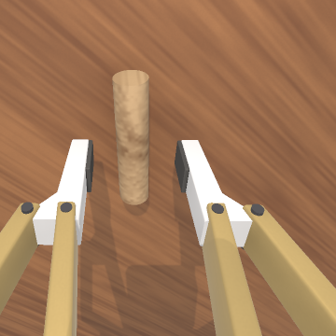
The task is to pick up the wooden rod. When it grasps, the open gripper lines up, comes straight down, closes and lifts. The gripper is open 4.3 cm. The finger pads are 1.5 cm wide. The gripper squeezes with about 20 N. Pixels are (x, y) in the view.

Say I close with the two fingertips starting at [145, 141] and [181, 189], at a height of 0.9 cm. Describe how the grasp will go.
A finger hits the wooden rod on the way in.
